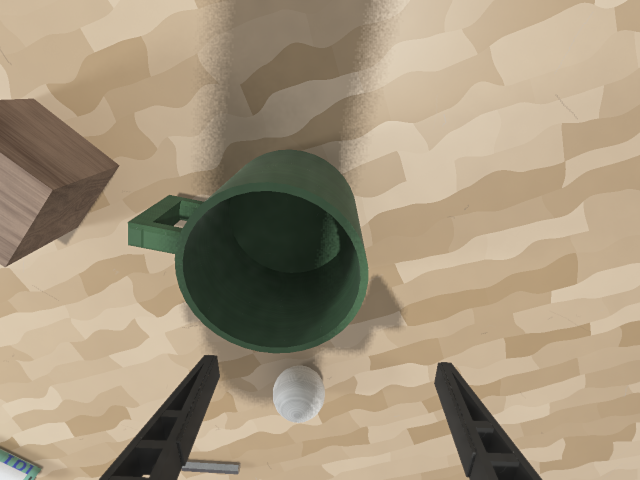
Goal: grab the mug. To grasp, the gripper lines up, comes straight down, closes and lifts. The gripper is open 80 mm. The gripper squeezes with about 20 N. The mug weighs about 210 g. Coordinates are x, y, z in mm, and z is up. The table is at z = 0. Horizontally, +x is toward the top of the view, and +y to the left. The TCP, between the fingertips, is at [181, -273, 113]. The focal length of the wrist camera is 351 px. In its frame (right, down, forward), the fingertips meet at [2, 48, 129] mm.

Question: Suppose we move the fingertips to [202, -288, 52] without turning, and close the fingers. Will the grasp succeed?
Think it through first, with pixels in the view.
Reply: Open fingertips: [280, 247] and [439, 250]
Their height above the table: 52 mm
Way in: clear.
The fingers overlap it by 27 mm from their tips.
Width at the pads: 3 mm
Once gripped, the pads press on it head-on.
Weight: about 210 g
Center of mass: [274, 234], 46 mm horizontally from the middle of where it's gripped
The pads can hold that.
Answer: Yes.
